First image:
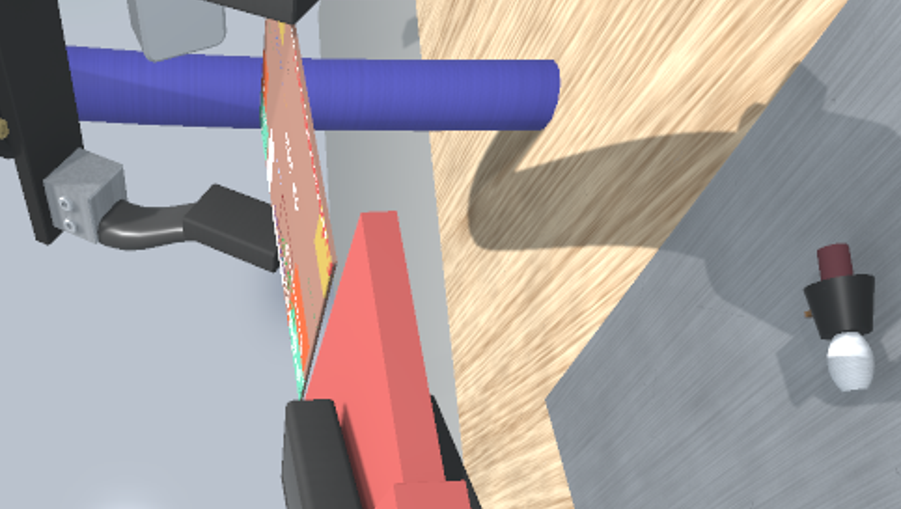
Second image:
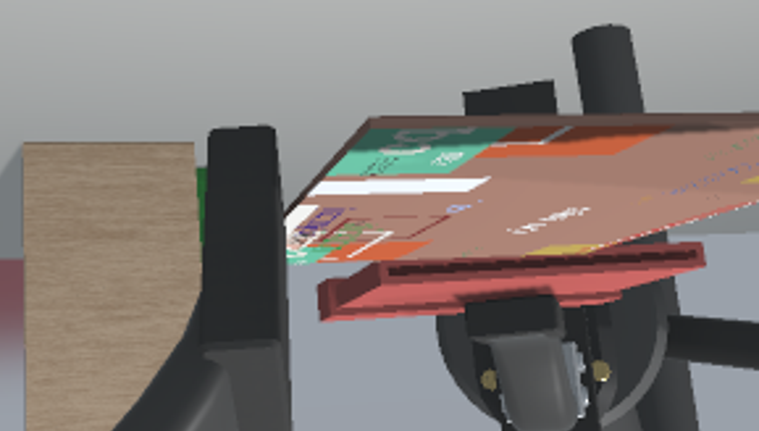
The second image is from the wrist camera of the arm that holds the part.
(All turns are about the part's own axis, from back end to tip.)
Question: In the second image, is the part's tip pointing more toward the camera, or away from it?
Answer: Away
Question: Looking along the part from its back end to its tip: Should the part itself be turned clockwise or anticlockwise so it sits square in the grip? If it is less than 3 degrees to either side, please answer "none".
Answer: none
